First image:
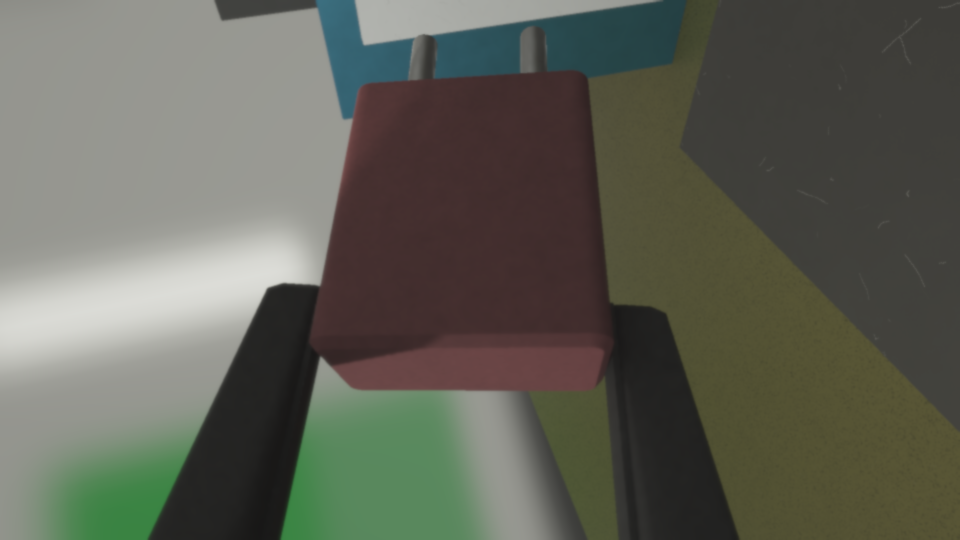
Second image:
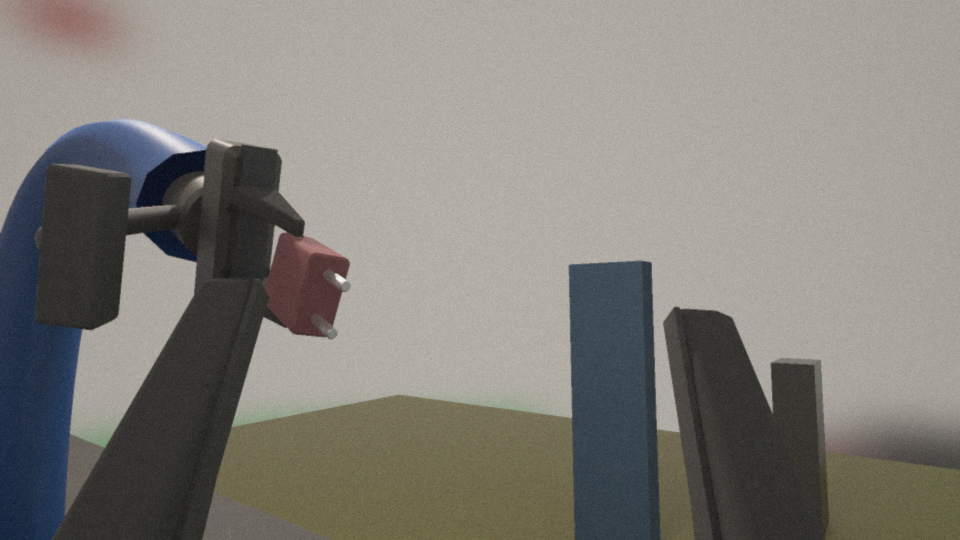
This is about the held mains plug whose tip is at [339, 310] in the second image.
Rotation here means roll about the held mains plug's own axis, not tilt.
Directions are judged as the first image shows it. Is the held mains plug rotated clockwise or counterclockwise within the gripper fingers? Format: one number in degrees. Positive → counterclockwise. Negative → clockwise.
+8

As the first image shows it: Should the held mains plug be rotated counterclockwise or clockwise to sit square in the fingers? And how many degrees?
Clockwise, 8°

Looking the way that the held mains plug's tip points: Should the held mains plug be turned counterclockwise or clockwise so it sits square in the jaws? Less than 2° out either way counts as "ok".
Clockwise

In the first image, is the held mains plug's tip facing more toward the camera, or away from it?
Away

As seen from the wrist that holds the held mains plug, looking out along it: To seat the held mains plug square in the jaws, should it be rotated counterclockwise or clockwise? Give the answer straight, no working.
Clockwise
